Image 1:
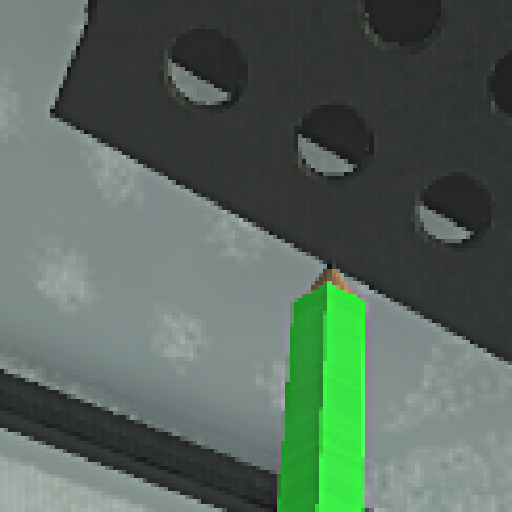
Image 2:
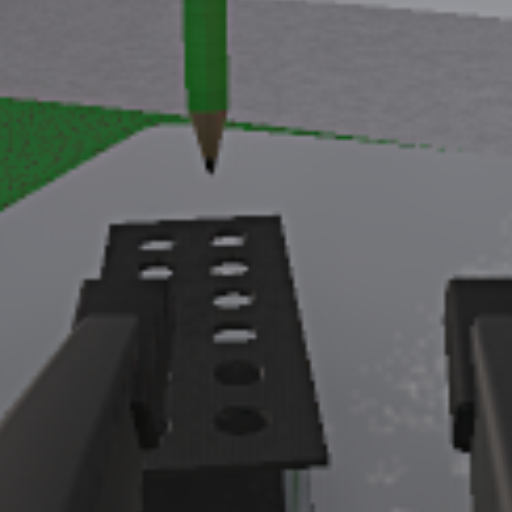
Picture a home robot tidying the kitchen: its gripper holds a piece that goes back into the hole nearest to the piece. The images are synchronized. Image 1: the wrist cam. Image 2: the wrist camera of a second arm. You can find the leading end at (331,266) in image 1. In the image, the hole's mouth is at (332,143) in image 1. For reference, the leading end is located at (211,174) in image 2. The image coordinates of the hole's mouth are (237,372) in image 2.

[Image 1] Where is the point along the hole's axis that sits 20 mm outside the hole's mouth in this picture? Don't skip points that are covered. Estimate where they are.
(329,211)

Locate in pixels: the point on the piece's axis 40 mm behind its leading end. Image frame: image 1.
(323,460)

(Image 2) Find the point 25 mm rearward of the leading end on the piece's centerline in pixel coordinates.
(205,39)

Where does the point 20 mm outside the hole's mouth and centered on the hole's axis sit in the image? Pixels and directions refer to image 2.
(233,280)

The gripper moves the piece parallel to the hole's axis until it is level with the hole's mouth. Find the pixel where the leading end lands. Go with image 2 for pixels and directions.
(222,376)

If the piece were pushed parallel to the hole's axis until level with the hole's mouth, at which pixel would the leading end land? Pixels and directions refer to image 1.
(337,117)

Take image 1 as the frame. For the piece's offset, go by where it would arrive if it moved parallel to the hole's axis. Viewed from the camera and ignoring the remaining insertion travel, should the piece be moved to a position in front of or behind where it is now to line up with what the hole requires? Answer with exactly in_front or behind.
behind

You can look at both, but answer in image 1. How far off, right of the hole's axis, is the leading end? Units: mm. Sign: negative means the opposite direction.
0.4
